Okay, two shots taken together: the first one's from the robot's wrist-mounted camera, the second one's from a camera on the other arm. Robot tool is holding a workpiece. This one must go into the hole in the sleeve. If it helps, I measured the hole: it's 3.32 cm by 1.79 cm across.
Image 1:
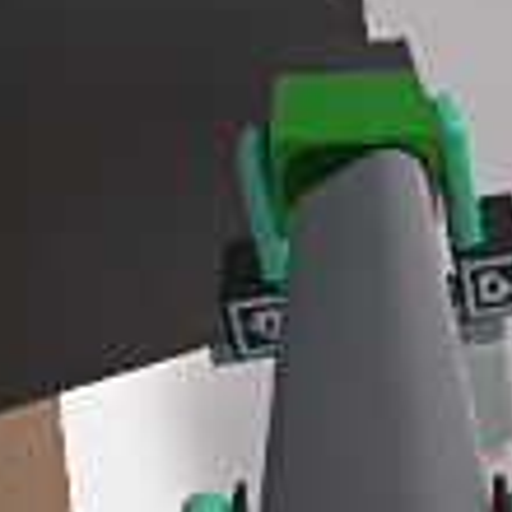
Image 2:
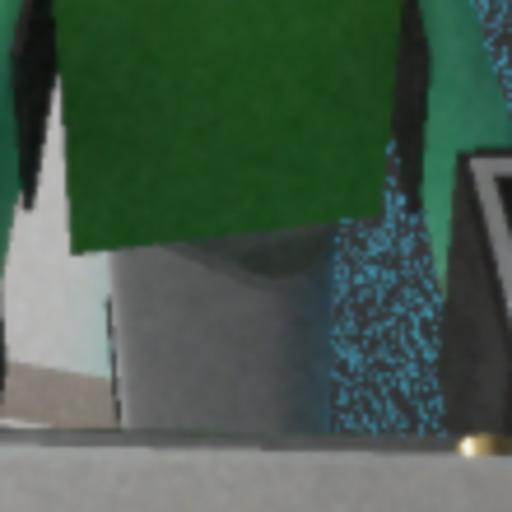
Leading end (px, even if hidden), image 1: (357, 201)
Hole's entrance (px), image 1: (355, 183)
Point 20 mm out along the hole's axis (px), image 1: (360, 224)
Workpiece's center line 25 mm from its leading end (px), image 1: (360, 257)
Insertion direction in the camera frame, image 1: [-0.02, -0.28, 0.96]
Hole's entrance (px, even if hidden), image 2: (215, 147)
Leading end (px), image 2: (215, 193)
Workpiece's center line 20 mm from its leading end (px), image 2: (218, 293)
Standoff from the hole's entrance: 7 mm
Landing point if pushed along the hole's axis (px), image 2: (216, 155)
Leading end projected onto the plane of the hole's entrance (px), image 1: (356, 187)
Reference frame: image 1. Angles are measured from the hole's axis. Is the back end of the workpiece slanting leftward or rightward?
It slants leftward.
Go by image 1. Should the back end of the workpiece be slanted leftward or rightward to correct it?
It should be slanted rightward.
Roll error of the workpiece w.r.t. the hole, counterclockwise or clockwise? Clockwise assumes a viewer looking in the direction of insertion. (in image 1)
Counterclockwise
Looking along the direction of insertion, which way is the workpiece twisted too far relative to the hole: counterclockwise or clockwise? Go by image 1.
counterclockwise
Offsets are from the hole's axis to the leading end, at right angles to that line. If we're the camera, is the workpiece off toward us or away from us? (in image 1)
away from us
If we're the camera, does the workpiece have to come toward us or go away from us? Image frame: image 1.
toward us
